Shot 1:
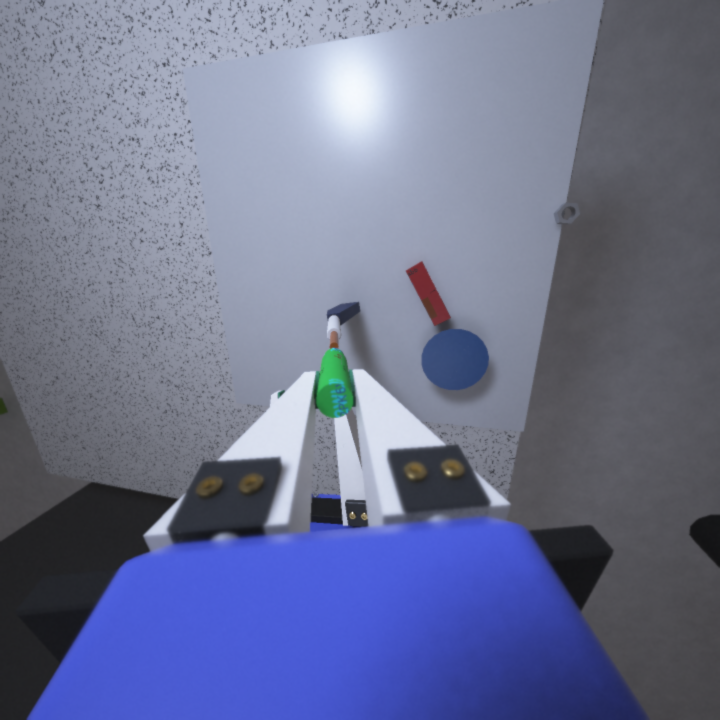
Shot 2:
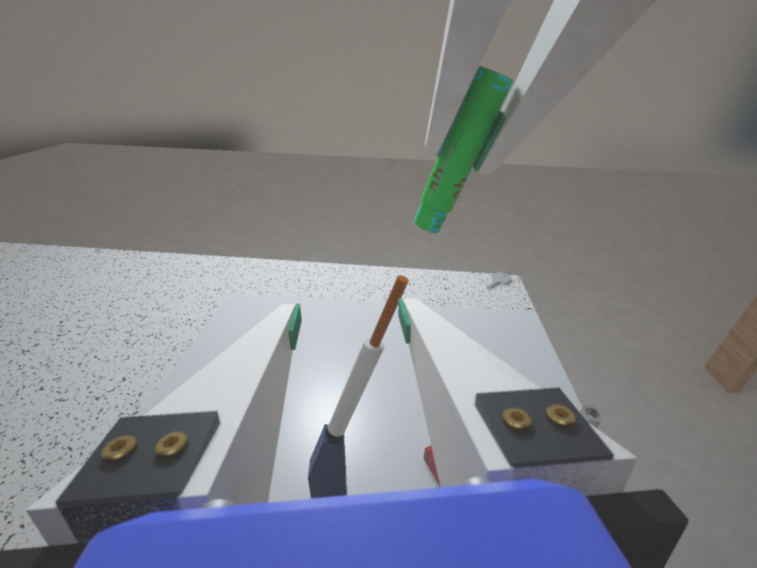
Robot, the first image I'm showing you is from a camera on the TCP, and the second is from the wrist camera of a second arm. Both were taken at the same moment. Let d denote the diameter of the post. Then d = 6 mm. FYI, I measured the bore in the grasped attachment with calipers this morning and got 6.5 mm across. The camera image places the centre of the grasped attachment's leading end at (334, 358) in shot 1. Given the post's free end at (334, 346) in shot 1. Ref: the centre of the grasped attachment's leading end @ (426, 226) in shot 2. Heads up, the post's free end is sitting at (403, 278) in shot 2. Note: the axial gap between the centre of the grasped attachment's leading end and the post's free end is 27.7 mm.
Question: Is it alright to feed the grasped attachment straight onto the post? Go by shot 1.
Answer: Yes. It's lined up and straight, so slide it straight on.
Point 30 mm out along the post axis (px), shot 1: (334, 359)
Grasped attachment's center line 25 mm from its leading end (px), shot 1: (334, 371)
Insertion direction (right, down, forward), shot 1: [-0.09, -0.27, 0.96]
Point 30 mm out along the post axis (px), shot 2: (428, 221)
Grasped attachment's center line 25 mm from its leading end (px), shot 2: (451, 170)
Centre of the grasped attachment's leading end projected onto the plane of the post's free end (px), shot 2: (403, 278)
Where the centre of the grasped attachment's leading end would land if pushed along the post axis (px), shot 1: (334, 346)
